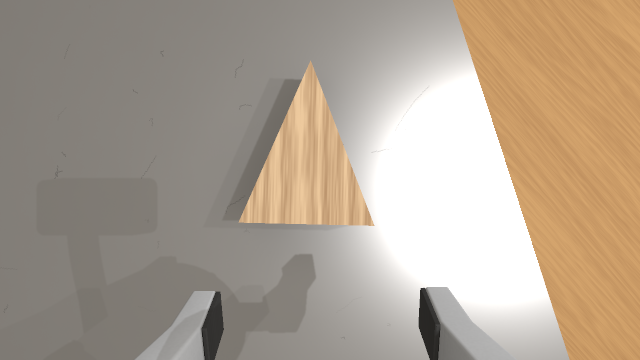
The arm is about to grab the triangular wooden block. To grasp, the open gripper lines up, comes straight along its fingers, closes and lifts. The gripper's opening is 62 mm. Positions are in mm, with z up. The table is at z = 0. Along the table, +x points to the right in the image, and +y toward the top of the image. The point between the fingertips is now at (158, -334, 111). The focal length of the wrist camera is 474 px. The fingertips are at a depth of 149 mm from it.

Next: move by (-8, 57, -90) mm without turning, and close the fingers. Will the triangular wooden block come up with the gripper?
Yes

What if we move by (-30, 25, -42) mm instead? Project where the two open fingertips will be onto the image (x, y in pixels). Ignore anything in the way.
(168, 223) and (321, 220)

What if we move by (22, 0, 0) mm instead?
(291, 310) and (488, 306)
